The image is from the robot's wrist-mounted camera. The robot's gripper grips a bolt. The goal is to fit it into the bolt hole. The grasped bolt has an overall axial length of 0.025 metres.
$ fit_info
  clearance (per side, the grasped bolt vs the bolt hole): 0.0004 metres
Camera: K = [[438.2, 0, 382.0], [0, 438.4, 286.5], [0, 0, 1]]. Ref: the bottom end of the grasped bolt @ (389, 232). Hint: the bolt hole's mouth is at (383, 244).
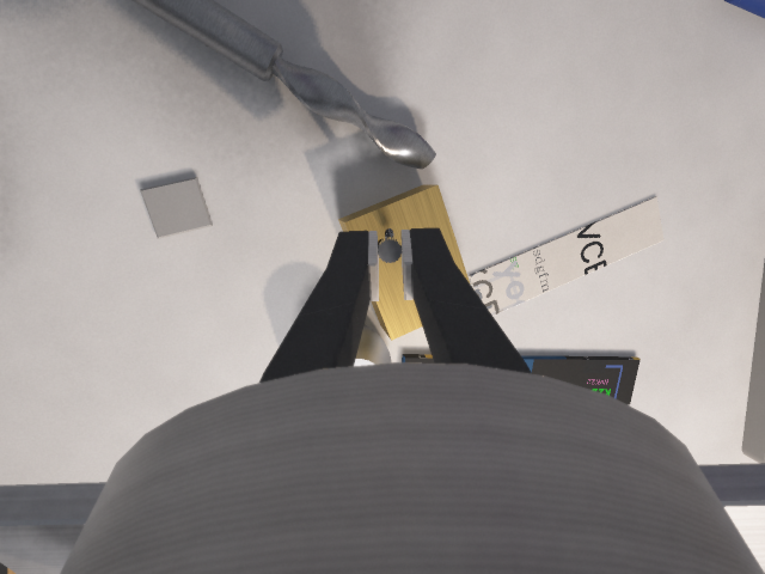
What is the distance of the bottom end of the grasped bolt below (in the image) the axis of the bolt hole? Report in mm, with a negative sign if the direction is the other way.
-4.3

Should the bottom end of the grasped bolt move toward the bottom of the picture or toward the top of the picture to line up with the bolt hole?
Down

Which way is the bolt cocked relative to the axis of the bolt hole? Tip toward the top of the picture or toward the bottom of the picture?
Up

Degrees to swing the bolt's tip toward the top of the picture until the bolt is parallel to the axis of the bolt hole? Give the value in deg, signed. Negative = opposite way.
-7

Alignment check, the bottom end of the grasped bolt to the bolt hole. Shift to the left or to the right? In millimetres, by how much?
Left, 1.5 mm

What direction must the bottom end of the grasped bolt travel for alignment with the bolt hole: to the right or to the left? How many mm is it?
Left, 1.5 mm

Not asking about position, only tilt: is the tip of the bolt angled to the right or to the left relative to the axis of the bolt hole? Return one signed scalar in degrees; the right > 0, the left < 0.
13

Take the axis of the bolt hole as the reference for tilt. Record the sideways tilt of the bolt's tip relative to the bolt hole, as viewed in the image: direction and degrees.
Right, 13°

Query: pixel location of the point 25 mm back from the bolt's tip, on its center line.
(389, 251)

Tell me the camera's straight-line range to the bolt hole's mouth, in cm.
15.4 cm

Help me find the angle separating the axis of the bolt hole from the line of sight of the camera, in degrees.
15°

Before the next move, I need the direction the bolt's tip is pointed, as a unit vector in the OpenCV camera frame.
[0.01, -0.33, 0.94]

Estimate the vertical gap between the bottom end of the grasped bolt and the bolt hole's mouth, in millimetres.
2.6 mm

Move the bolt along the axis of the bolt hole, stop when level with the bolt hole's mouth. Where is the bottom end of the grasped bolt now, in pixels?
(387, 231)
